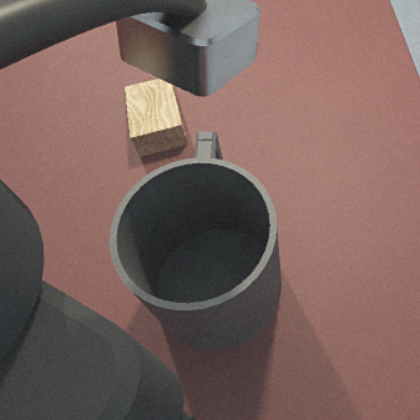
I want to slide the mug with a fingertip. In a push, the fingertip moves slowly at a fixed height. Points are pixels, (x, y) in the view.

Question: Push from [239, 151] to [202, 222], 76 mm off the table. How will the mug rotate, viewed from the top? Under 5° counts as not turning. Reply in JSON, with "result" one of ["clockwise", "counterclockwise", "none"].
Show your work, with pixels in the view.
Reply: In the view, it goes mostly down.
The center of mass is at [210, 255]. Projected to the push's height, it's at [200, 230].
The push's line passes through the center of mass.
Pushing down, through the center of mass, slides it with almost no turn.
Answer: {"result": "none"}
